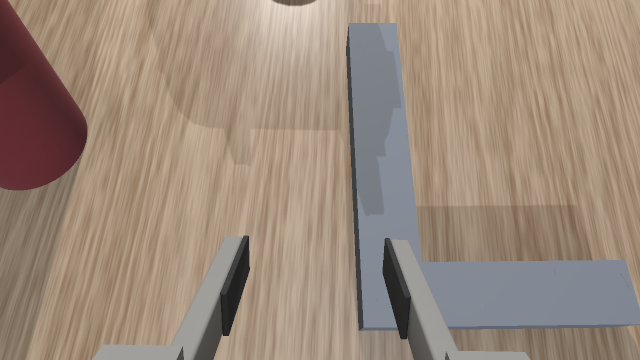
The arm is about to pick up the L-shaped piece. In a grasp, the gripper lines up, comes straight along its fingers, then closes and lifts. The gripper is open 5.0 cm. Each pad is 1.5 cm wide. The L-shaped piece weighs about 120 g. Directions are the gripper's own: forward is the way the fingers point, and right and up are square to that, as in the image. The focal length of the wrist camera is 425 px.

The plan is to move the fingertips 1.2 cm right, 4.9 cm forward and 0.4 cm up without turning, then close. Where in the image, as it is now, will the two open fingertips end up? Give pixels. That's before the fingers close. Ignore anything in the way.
[291, 197] and [395, 199]

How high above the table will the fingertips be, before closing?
0.9 cm

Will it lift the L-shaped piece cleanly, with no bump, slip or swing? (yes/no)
no
